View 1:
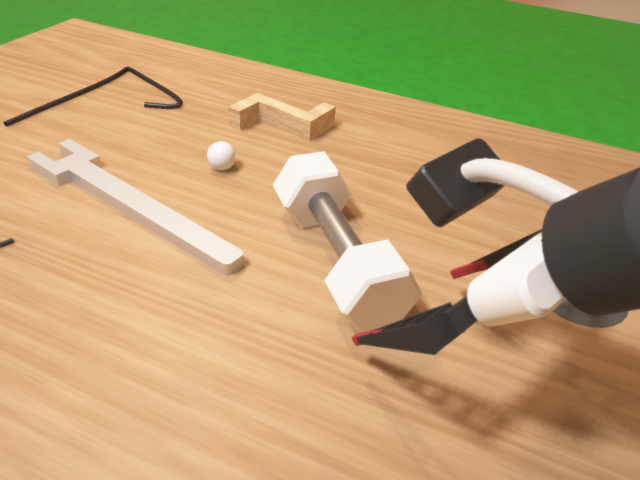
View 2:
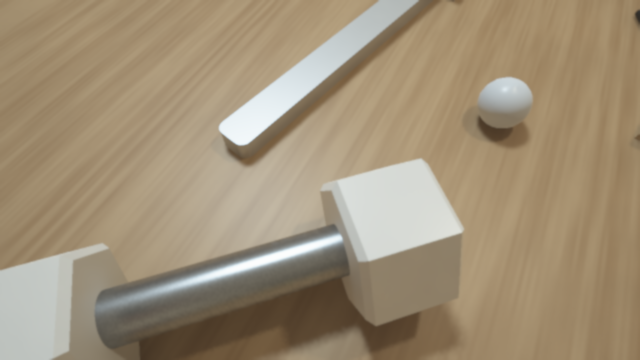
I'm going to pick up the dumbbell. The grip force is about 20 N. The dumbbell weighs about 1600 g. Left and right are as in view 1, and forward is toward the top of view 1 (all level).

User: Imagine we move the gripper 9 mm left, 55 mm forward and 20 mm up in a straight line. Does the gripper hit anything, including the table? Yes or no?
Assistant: Yes
